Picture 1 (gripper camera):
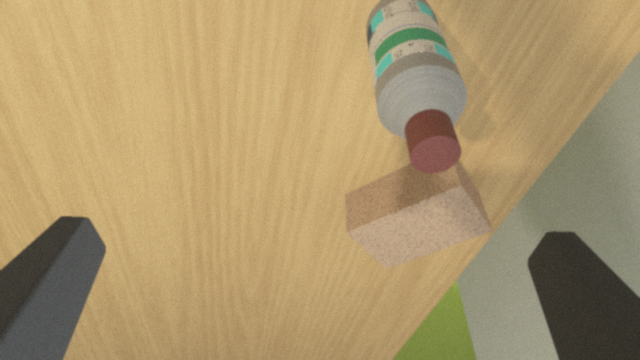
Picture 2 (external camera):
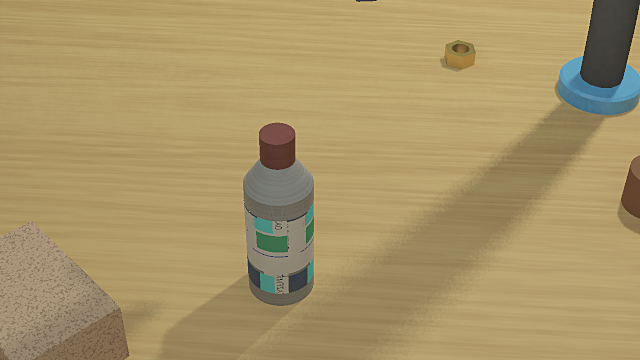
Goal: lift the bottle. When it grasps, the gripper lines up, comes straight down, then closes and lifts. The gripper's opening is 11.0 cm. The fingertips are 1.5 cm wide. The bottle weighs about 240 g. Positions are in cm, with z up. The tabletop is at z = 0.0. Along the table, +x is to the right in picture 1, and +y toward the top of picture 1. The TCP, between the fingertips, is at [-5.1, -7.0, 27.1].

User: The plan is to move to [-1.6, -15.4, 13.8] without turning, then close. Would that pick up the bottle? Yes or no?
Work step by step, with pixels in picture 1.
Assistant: Open fingertips: [291, 146] and [465, 152]
Their height above the table: 13.8 cm
Way in: clear.
The fingers overlap it by 2.4 cm from their tips.
They only catch its edge, so the first finger pushes it aside.
Answer: No
